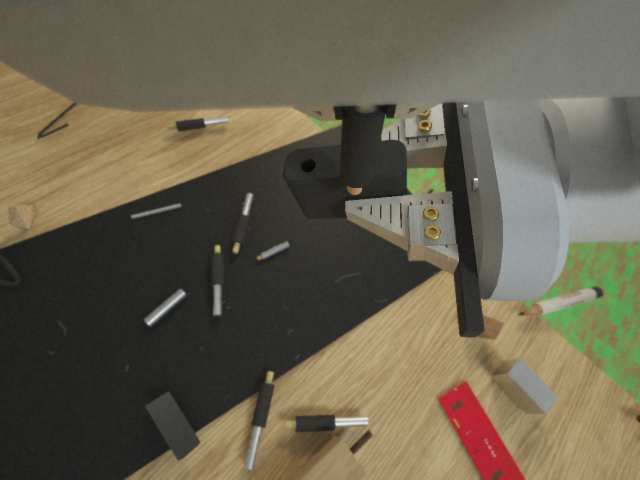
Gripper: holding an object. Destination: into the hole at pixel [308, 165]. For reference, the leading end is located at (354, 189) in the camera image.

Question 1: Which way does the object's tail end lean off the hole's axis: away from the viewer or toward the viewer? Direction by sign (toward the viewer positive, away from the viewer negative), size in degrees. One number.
4
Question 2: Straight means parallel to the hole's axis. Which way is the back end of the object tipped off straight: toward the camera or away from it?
The back end is tipped toward the camera.
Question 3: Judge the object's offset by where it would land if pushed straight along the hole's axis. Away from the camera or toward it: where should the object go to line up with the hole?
Away from it
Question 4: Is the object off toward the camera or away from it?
toward
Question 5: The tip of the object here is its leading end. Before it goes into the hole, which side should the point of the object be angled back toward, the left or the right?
It should be angled back toward the right.
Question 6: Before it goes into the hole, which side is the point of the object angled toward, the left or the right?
It's angled toward the left.
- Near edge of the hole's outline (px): (309, 171)
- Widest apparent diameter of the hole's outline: 15 px
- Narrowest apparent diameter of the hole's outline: 11 px
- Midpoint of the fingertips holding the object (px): (364, 105)
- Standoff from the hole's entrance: 2 mm
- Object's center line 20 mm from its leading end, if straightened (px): (346, 155)
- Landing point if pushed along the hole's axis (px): (355, 191)
